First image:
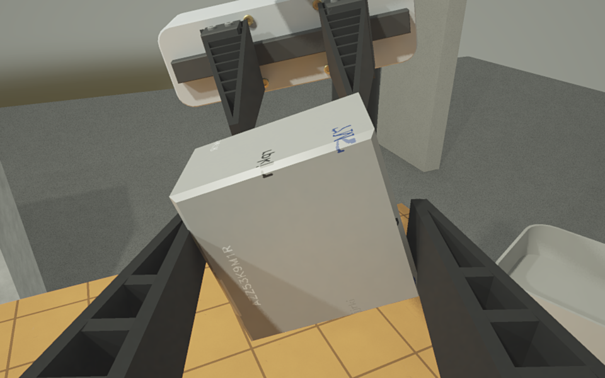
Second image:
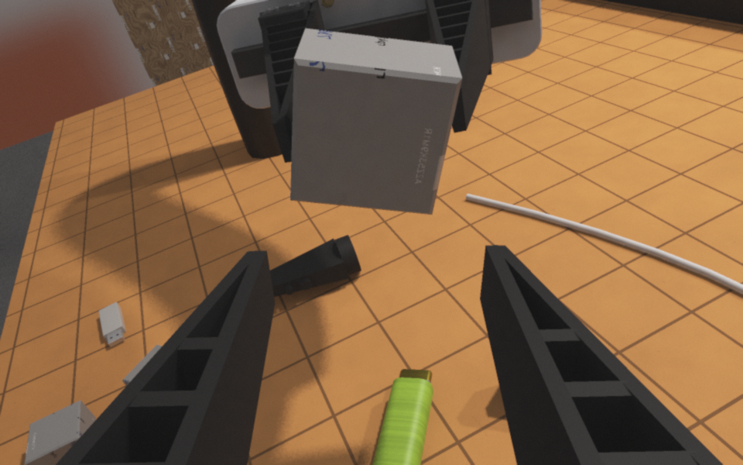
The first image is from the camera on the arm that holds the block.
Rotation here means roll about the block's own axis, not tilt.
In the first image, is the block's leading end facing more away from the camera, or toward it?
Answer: Away
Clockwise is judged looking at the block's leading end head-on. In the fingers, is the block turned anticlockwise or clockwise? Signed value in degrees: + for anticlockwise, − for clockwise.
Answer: -18
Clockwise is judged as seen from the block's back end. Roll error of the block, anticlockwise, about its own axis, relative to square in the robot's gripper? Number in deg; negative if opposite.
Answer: 18
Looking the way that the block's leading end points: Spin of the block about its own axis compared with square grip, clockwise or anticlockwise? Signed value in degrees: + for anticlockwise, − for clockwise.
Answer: 18
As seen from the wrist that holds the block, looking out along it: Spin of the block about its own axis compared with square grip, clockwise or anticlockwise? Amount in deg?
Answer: Anticlockwise, 18°
